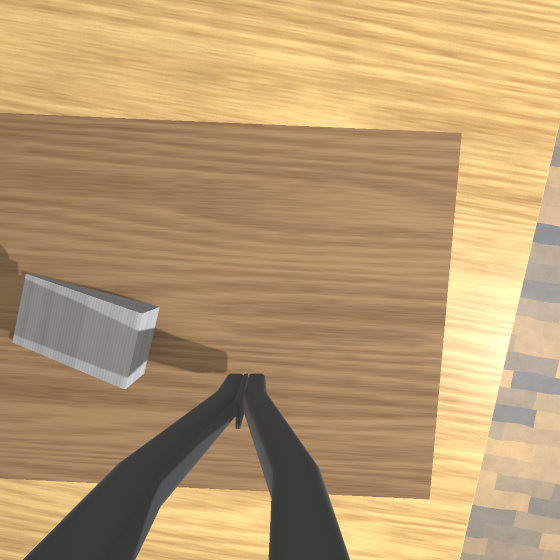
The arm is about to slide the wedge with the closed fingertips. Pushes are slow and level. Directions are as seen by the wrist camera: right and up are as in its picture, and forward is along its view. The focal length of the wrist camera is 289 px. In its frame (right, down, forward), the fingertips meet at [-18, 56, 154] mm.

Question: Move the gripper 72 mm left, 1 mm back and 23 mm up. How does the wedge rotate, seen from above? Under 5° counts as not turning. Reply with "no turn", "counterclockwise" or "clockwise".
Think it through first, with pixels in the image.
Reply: The push goes from [246, 385] to [109, 342].
In the image, it goes mostly left.
The center of mass is at [96, 331]. Projected to the push's height, it's at [85, 335].
The push's line passes through the center of mass.
Pushing left, through the center of mass, slides it with almost no turn.
Answer: no turn
